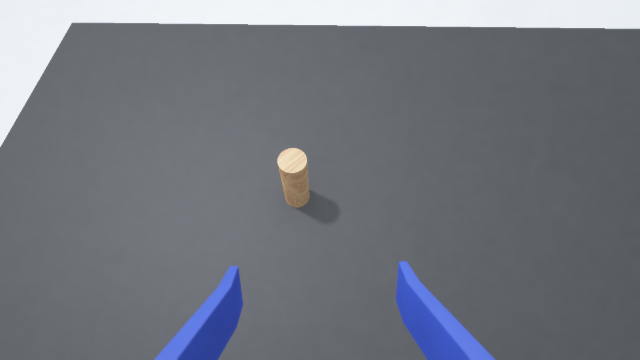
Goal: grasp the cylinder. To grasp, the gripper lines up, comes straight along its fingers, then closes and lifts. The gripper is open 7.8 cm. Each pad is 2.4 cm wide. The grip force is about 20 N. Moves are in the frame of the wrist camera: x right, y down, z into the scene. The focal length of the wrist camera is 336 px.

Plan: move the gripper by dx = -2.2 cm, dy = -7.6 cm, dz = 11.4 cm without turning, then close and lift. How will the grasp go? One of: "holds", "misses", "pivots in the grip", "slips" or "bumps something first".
holds

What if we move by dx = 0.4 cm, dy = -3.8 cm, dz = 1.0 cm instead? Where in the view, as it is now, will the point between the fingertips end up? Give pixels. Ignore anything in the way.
(327, 206)

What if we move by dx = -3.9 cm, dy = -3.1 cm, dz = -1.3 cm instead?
(234, 225)

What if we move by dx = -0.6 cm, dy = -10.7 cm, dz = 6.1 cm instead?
(311, 98)

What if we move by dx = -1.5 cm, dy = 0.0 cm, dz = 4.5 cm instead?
(295, 261)

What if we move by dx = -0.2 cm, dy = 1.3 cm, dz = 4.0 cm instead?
(316, 284)

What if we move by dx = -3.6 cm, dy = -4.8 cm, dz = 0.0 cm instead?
(247, 186)

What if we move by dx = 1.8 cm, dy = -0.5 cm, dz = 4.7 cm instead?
(347, 253)
